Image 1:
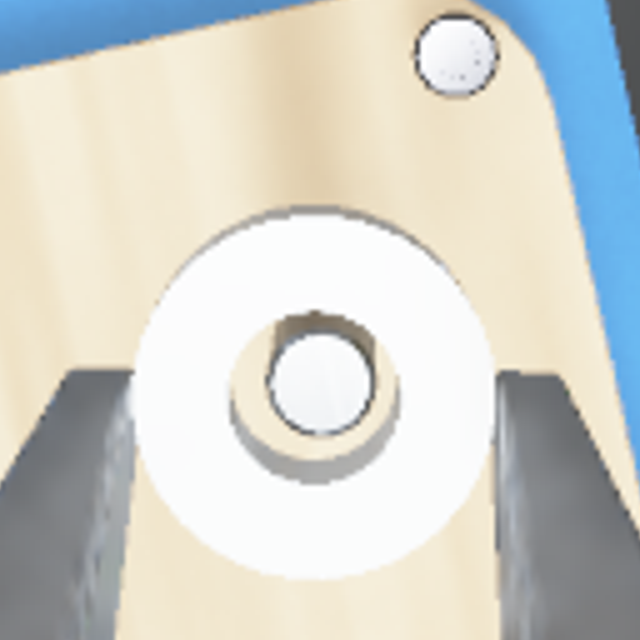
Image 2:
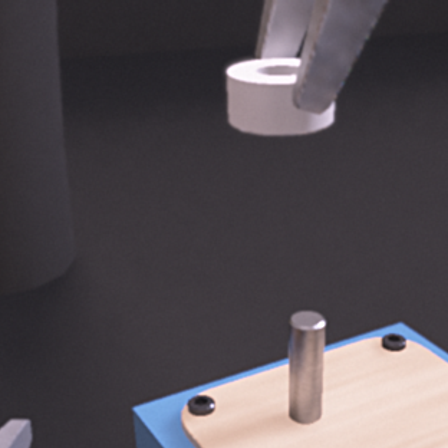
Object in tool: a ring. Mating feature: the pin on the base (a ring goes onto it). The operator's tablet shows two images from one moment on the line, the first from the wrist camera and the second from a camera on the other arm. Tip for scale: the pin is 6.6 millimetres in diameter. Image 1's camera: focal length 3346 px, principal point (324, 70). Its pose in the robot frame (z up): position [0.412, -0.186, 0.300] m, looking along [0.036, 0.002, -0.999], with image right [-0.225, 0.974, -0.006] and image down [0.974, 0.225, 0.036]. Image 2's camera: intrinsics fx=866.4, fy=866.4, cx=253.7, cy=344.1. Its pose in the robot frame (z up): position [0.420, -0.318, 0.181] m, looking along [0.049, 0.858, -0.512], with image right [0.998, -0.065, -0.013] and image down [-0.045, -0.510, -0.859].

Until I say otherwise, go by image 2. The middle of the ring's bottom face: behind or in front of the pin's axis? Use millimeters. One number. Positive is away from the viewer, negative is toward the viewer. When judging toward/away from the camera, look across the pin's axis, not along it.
-1.8

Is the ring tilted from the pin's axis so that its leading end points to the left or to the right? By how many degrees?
0°
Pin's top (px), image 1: (321, 383)
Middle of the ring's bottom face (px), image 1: (313, 376)
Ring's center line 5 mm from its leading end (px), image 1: (314, 390)
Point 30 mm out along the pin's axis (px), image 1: (316, 461)
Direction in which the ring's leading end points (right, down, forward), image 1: [-0.01, -0.04, 1.00]
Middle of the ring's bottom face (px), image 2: (281, 120)
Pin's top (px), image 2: (307, 318)
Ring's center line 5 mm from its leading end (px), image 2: (280, 88)
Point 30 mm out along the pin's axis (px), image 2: (310, 159)
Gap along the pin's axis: 37.0 mm
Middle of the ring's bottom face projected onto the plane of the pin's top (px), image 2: (280, 323)
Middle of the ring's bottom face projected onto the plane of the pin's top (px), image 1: (319, 296)

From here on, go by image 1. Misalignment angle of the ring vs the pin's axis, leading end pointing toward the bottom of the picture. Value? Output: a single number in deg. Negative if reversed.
0
